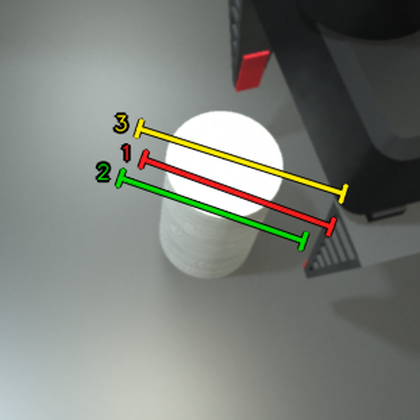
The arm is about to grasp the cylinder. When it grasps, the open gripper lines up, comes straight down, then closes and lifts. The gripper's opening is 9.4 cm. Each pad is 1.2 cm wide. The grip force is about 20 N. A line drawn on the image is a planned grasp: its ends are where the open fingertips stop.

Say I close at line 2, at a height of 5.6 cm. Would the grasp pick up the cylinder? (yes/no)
yes
